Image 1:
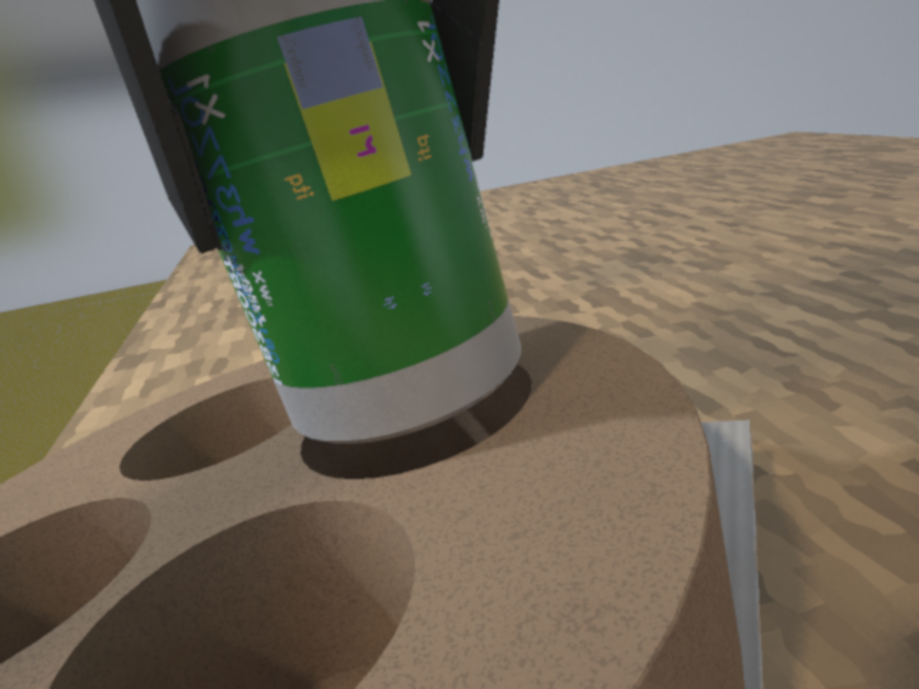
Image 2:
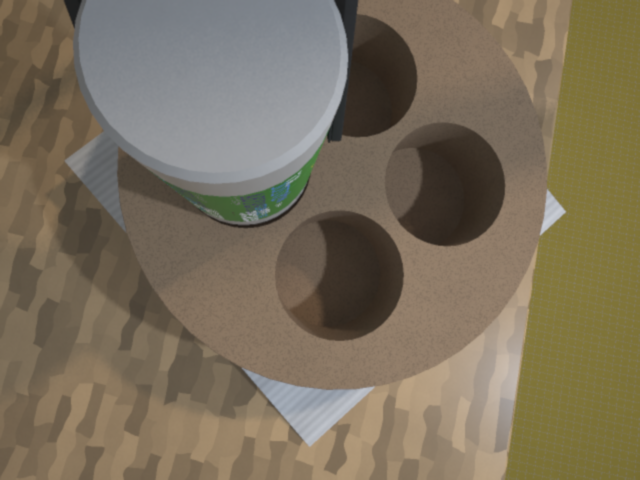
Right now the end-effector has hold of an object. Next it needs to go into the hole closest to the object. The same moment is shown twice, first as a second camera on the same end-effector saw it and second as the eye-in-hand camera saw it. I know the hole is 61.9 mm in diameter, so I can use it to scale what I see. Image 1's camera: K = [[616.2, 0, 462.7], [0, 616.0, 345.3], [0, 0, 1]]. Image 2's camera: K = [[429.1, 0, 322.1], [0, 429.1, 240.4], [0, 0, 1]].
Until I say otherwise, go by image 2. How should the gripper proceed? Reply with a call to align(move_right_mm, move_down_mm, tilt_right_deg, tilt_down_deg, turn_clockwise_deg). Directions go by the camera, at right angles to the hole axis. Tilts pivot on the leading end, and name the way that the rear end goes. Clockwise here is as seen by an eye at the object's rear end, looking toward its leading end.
align(0.3, 0.1, 0, 0, 0)
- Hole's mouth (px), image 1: (415,408)
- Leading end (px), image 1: (408,382)
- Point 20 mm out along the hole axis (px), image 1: (392,339)
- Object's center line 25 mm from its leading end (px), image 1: (377,292)
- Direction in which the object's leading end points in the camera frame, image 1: [0.27, 0.90, 0.34]
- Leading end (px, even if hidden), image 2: (244,158)
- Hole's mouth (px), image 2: (245,162)
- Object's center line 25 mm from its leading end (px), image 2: (239,142)
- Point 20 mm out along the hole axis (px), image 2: (242,151)
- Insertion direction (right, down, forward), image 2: [-0.11, 0.05, 0.99]
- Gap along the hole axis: 7.6 mm
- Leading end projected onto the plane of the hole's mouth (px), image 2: (245,162)
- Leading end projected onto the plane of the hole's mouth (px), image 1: (416,408)

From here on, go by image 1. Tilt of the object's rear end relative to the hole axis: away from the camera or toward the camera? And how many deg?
0°
